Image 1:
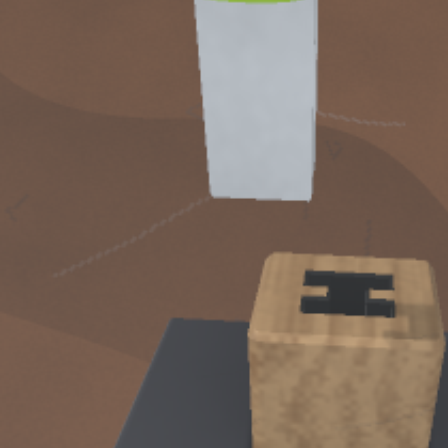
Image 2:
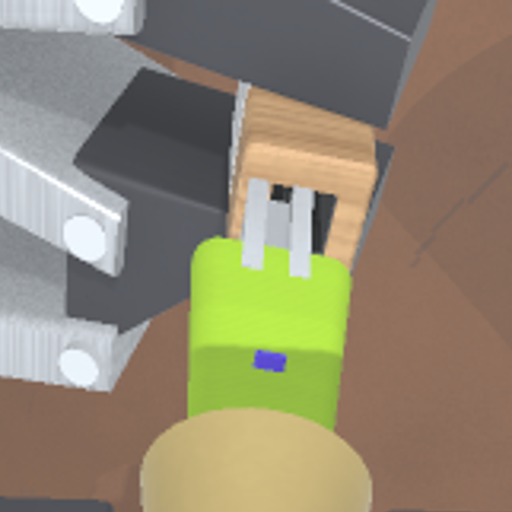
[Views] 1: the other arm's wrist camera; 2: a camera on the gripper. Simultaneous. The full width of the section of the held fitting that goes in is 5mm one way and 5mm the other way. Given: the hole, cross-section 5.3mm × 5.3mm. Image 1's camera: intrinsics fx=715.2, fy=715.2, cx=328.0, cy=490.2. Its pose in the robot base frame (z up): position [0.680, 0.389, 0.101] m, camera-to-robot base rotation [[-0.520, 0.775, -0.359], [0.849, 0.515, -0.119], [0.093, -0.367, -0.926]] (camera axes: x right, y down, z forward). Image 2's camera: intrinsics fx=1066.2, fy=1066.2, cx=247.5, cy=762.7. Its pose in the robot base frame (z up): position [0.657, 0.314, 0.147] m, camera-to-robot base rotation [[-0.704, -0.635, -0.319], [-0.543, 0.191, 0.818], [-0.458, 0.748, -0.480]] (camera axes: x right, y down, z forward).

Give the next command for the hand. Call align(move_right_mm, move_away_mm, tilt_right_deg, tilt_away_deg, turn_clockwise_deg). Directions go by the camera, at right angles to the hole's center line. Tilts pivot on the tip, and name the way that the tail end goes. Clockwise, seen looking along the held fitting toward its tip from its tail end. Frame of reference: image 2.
align(1.9, 5.2, 2, 1, 1)
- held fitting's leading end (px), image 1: (265, 180)
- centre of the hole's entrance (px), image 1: (348, 292)
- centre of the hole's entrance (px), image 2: (298, 221)
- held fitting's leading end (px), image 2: (275, 212)
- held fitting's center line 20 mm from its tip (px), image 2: (264, 373)
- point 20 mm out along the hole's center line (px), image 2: (301, 369)
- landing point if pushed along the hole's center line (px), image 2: (276, 161)
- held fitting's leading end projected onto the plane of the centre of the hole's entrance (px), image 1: (268, 311)
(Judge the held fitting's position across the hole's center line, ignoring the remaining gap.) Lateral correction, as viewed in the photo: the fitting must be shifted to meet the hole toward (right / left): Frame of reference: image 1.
Right
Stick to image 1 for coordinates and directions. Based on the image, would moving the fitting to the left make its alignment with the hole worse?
Yes
